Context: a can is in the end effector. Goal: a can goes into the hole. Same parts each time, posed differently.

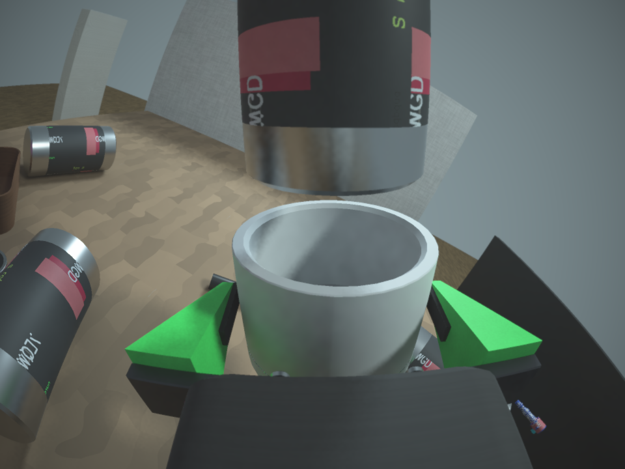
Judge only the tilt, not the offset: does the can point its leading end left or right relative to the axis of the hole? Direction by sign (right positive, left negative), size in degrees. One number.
1

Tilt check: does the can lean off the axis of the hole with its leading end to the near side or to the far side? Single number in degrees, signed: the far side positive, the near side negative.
2

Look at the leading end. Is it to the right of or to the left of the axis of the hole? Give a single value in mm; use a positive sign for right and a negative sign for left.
-1.1

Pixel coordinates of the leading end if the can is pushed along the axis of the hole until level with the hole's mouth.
(332, 236)

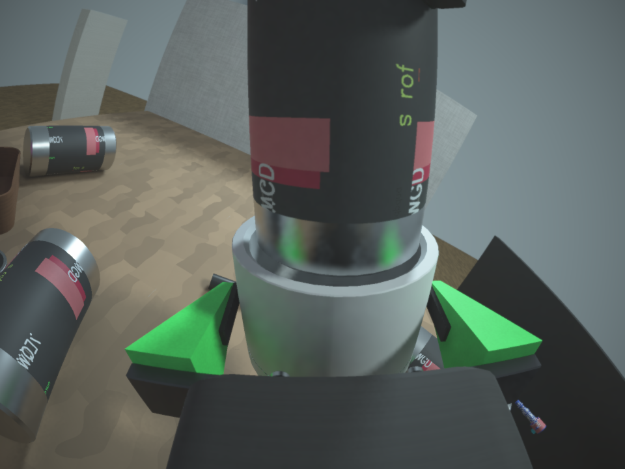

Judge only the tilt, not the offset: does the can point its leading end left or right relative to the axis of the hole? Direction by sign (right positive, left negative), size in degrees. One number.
0

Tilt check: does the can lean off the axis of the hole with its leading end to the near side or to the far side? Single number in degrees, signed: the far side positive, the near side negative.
0

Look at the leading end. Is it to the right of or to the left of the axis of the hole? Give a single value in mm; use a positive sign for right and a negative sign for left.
0.9

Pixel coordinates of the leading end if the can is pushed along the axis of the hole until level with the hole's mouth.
(337, 236)

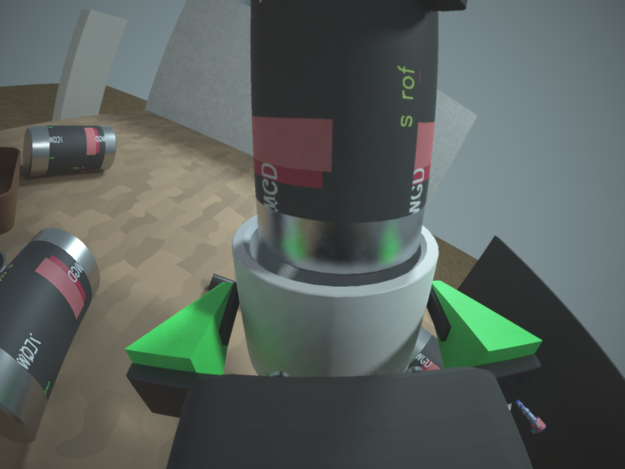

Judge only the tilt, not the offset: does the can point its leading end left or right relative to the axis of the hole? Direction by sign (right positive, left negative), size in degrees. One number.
0

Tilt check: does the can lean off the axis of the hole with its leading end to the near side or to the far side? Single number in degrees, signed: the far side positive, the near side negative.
0

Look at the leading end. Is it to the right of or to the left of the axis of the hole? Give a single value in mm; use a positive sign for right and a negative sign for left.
1.4

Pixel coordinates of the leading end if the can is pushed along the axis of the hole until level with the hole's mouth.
(339, 235)

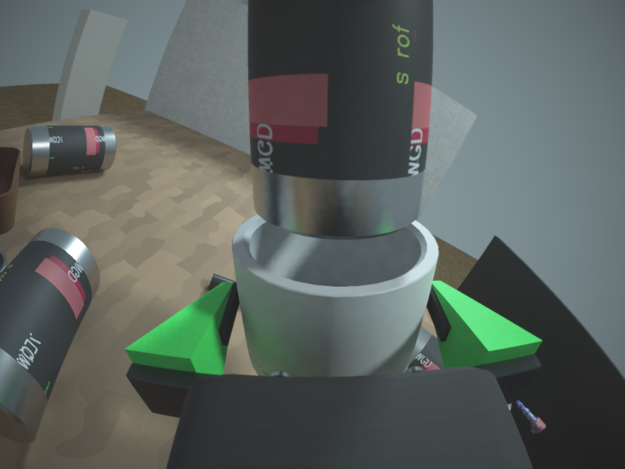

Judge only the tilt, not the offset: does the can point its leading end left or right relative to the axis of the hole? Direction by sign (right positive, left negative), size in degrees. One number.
0

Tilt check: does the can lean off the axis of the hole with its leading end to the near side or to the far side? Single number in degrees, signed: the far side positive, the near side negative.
0

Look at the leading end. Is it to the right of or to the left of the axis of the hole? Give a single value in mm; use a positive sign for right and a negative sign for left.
0.0

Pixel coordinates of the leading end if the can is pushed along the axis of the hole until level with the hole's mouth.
(335, 233)

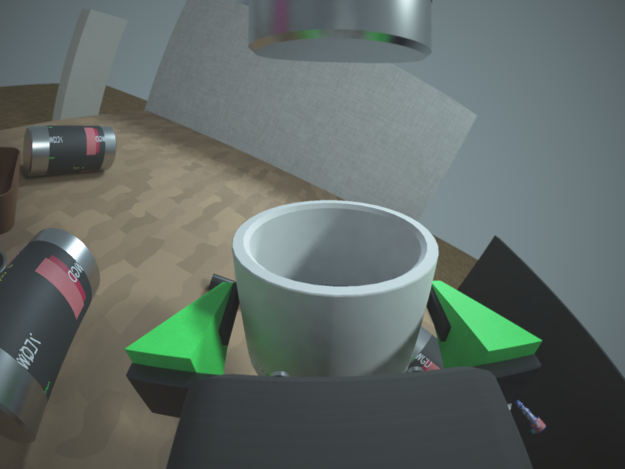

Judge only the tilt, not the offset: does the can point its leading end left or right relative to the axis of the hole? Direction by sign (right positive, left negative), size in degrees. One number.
0

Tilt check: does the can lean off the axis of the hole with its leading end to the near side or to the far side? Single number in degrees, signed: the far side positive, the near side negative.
0

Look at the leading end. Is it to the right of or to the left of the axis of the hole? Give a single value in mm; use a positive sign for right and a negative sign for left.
-0.1

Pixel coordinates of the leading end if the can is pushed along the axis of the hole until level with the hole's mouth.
(335, 232)

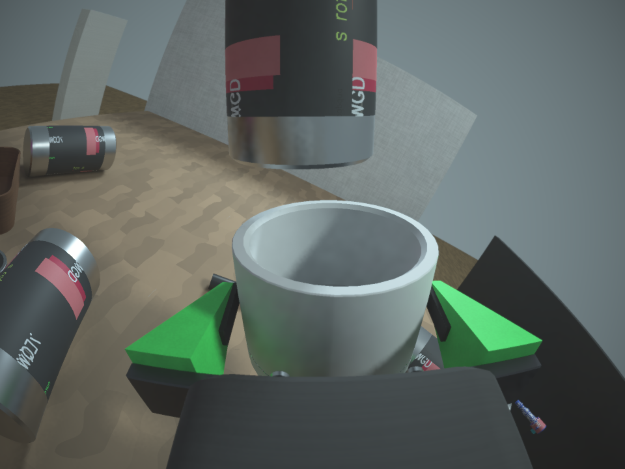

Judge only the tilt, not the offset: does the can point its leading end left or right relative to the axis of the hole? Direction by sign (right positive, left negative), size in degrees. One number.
0

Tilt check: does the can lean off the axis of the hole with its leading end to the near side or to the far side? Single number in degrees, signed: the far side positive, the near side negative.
0

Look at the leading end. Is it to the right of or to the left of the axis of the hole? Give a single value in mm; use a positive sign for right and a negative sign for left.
-14.6

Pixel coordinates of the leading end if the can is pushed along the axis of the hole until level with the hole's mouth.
(301, 211)

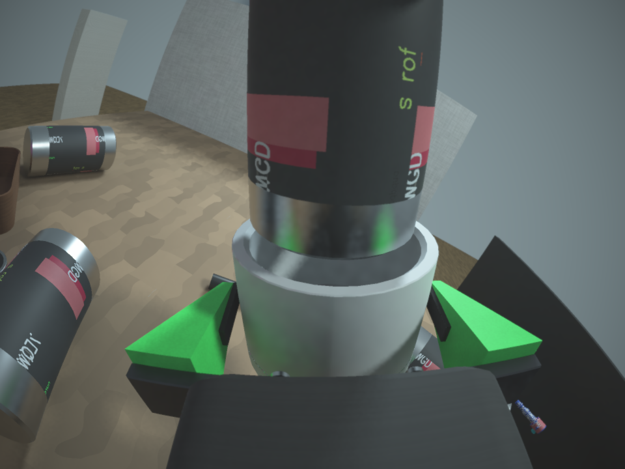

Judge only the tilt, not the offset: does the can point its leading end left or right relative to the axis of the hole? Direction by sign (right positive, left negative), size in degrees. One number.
-2

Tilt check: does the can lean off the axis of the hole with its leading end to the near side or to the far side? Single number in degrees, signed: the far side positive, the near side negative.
3

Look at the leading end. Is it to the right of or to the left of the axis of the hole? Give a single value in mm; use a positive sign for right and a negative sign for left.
-1.5

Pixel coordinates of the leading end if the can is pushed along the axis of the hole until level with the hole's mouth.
(331, 234)
